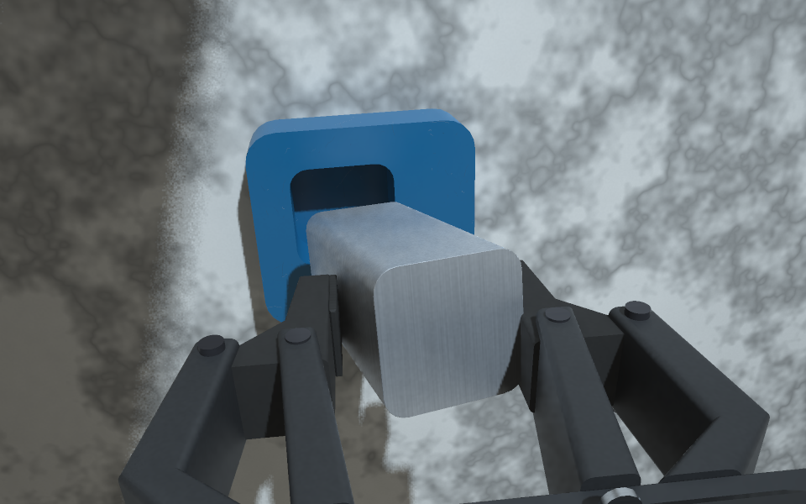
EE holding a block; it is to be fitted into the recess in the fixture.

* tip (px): x=362, y=258
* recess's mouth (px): x=345, y=216
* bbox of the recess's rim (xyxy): [287, 162, 397, 267]
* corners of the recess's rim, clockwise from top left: x=287, y=171, x=393, y=162, x=397, y=257, x=299, y=267
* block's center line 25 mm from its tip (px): x=390, y=281
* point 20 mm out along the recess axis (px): x=350, y=241
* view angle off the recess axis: 21°
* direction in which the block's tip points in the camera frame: [-0.33, -0.21, 0.92]
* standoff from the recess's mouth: 22.0 mm
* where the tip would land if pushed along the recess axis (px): x=355, y=229
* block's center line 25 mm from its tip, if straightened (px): x=372, y=300

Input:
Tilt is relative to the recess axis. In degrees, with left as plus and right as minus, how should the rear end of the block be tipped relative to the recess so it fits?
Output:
+12°

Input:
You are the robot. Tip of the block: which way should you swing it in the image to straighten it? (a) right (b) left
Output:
a

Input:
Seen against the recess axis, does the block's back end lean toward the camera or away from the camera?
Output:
toward

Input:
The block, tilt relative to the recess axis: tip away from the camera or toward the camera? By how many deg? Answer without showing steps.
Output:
8° away

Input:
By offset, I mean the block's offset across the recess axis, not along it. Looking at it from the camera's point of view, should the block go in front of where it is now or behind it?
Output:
front
